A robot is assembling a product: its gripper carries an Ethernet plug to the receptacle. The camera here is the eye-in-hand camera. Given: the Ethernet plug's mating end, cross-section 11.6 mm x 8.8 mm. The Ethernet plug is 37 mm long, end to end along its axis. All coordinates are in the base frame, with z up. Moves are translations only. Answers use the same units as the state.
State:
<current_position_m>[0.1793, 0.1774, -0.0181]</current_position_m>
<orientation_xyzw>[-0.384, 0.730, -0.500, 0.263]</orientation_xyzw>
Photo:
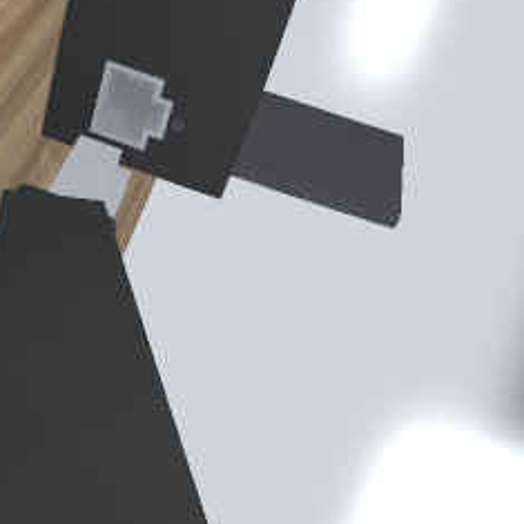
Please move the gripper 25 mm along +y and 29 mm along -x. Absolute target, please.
[0.1503, 0.2024, -0.0181]
